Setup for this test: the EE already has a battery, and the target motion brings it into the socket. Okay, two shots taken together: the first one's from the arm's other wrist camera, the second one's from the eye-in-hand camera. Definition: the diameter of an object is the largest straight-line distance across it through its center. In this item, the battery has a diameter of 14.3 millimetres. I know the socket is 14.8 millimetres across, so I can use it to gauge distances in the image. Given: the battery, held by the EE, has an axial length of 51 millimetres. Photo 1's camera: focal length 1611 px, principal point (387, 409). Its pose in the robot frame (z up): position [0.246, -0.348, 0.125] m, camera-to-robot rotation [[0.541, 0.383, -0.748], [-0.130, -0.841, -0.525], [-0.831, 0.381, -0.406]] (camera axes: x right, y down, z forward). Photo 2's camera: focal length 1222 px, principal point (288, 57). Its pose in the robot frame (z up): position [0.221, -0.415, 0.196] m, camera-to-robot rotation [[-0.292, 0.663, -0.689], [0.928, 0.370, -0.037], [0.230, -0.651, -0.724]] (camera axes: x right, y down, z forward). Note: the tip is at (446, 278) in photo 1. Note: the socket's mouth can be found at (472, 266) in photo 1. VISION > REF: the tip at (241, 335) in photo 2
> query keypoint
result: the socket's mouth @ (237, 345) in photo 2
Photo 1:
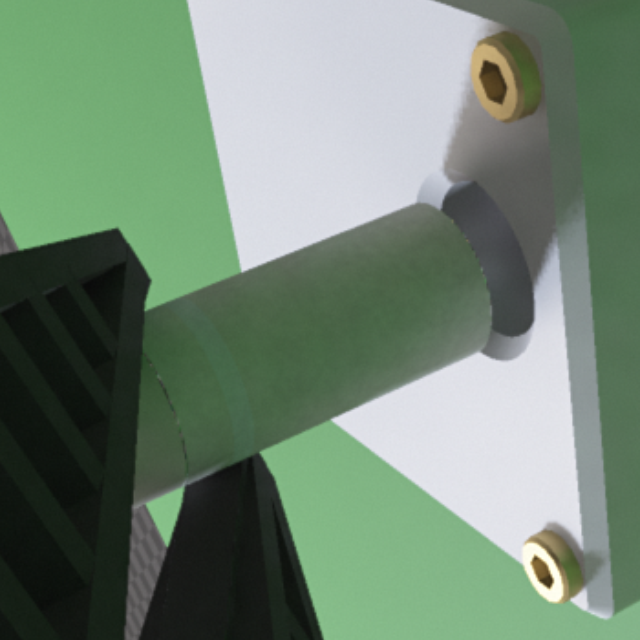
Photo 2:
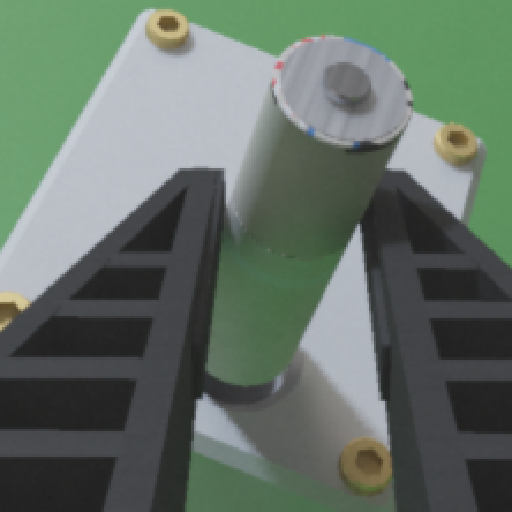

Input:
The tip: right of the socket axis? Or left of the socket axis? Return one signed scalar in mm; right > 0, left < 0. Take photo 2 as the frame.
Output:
-0.1

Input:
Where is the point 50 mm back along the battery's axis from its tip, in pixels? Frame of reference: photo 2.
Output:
(344, 87)

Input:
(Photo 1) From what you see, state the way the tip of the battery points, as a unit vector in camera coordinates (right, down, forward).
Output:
[0.83, -0.38, 0.41]

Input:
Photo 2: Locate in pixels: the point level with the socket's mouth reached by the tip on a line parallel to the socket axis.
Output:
(236, 345)

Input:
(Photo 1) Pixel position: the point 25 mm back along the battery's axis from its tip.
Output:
(197, 384)

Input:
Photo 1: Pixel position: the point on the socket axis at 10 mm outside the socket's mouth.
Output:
(378, 306)

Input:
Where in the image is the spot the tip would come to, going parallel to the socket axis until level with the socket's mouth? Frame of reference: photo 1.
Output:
(472, 267)

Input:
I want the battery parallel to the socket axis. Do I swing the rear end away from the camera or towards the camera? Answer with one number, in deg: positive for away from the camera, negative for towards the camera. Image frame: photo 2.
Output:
0

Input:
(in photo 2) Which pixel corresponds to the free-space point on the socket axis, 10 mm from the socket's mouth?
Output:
(253, 307)
